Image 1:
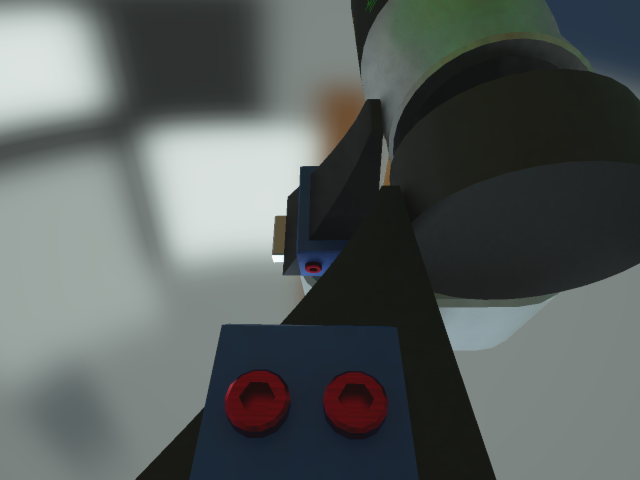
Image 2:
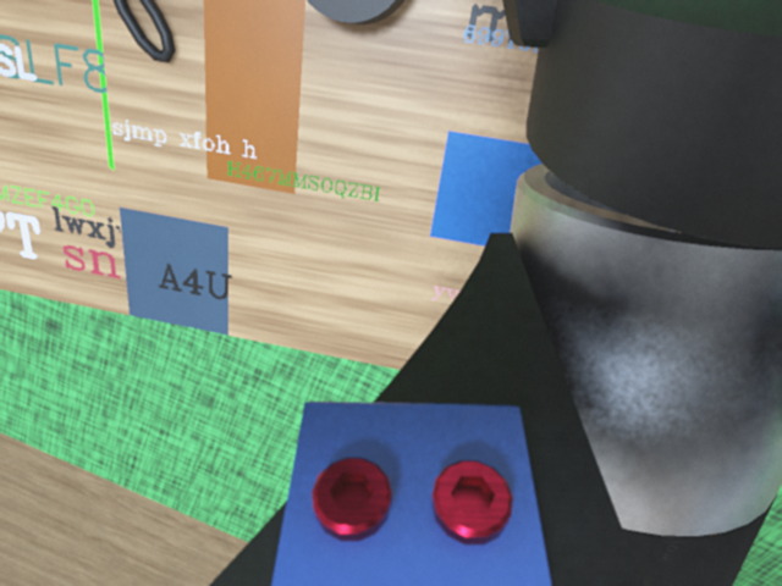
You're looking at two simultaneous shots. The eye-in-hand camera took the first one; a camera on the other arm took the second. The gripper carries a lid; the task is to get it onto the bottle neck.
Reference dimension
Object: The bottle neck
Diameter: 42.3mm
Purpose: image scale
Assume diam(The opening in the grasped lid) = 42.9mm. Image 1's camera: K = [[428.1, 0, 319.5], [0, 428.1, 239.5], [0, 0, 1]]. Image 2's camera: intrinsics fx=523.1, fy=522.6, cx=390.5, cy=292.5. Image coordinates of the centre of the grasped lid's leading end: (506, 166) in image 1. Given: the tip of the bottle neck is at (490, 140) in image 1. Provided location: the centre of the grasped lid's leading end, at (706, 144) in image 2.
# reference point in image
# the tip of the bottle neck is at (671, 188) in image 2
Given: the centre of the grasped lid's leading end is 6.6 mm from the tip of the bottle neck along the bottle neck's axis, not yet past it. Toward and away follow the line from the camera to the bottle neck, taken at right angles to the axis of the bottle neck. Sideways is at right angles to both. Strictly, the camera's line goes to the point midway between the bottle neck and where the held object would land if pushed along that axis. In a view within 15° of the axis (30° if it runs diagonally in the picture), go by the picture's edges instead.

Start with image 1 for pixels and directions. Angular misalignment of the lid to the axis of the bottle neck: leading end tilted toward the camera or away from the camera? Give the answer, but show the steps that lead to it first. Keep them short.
Leading end at (506, 166)
10 mm back along its center line: (516, 207)
If it were straight, that would be at (522, 197)
The difference has a component of 7.7 px away from the camera
At about 3.84 px/mm, that's 7.7 / 3.84 = 2.0 mm
Its tail end leans asin(2.0 / 10) = 12° that way, so its leading end points toward the camera
Answer: Toward
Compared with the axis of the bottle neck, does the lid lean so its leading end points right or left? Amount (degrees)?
Right, 10°
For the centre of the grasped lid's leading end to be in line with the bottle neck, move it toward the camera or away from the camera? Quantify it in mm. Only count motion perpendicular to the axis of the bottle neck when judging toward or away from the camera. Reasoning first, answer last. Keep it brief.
Image 1: leading end at (506, 166), bottle neck at (490, 140)
Image 2: leading end at (706, 144), bottle neck at (671, 188)
Let g be the gap along the axis, d the offset away from image 1's camera, and s the offset to the right in image 1
s ≈ 0.2 mm
In image 1 it looks 6.2 mm out along the axis: 0.59 g + 0.8 d = 6.2
In image 2 it looks 6.1 mm out along the axis: 0.98 g - 0.11 d + 0.19 s = 6.1
Solving: g = 6.5 mm, d = 2.9 mm
Answer: Toward, 2.9 mm
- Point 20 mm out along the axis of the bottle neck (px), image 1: (522, 200)
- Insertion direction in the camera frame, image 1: [0.01, -0.69, 0.72]
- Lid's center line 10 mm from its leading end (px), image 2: (739, 65)
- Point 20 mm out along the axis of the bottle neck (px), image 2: (714, 29)
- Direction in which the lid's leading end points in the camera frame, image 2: [0.01, 0.75, 0.66]
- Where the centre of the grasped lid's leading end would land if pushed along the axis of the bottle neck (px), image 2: (691, 193)
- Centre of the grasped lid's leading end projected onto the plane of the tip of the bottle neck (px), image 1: (496, 149)
